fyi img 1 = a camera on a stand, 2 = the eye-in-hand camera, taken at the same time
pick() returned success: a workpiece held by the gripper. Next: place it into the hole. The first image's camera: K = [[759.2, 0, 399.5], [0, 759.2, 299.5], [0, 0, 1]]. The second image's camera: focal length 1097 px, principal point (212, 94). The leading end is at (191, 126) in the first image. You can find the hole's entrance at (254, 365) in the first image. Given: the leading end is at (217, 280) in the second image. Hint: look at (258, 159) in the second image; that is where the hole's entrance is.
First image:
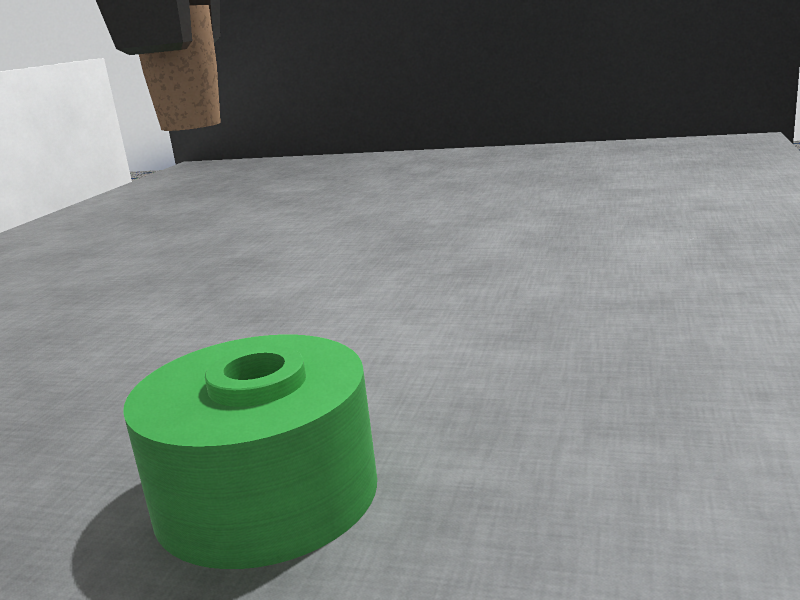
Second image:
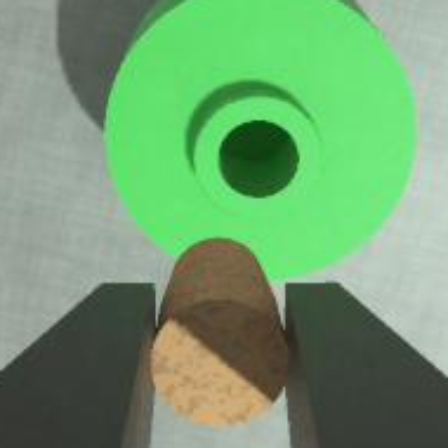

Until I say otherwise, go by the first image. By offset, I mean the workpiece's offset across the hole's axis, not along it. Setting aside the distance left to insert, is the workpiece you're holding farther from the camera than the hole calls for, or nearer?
Nearer
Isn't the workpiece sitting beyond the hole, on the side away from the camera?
No
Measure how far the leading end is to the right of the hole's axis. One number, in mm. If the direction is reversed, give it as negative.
-4.9
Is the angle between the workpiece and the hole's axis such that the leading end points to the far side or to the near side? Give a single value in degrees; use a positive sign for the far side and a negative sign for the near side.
-1
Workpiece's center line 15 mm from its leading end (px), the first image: (180, 67)
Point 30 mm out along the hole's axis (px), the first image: (237, 275)
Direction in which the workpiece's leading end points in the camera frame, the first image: [0.10, 0.94, 0.34]
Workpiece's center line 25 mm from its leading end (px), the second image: (219, 350)
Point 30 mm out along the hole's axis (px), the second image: (263, 202)
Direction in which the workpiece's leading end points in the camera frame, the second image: [-0.01, -0.24, 0.97]
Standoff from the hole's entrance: 75.5 mm
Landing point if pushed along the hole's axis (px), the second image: (218, 150)
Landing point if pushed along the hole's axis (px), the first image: (240, 380)
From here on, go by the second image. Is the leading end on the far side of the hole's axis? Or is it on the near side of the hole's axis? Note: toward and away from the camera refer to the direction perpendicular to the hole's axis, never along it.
Near side
